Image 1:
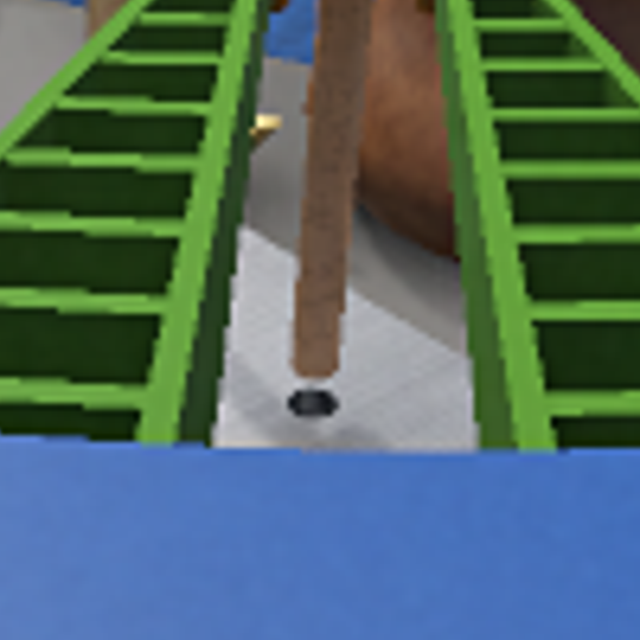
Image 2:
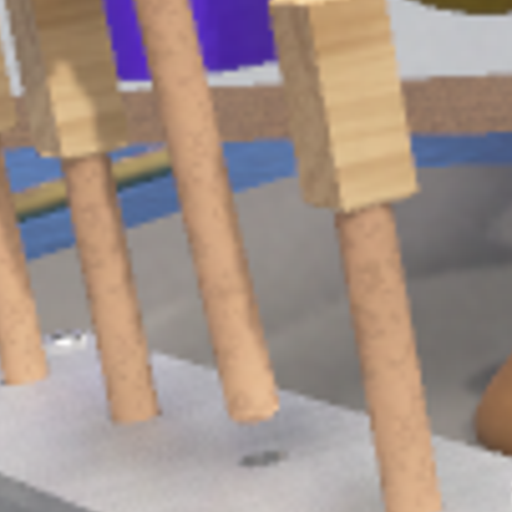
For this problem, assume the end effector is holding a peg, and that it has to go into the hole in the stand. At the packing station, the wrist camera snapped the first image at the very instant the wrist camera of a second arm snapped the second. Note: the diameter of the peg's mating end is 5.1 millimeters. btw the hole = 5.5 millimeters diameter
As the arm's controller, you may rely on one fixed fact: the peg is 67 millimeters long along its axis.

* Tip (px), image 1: (313, 371)
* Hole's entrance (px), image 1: (312, 403)
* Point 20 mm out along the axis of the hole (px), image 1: (318, 244)
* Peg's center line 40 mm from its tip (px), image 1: (343, 23)
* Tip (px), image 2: (255, 418)
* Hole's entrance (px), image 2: (263, 459)
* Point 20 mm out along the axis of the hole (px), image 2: (227, 263)
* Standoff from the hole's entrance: 4.2 mm
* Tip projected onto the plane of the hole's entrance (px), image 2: (263, 459)
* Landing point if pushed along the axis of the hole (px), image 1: (312, 403)
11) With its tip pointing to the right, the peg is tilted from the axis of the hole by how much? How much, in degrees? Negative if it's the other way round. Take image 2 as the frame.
+2
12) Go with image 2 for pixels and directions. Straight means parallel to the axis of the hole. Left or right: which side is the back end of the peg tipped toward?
Left
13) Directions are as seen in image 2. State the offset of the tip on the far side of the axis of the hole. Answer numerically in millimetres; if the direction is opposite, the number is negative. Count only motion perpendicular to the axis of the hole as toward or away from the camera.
0.0
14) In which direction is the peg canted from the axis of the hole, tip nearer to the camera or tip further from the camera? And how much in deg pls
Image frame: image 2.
Nearer, 1 degree
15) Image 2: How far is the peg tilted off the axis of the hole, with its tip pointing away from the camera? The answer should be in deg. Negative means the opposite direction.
-1
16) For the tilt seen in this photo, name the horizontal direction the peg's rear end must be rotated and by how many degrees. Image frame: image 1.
Left, 2°
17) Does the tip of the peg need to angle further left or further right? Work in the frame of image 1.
Further right
